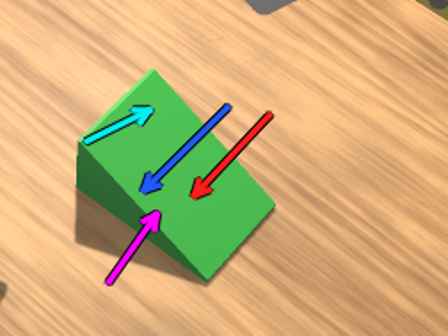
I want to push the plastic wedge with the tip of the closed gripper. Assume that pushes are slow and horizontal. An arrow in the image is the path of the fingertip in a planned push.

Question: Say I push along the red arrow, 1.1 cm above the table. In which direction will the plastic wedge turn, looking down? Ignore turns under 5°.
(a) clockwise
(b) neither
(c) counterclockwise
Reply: a
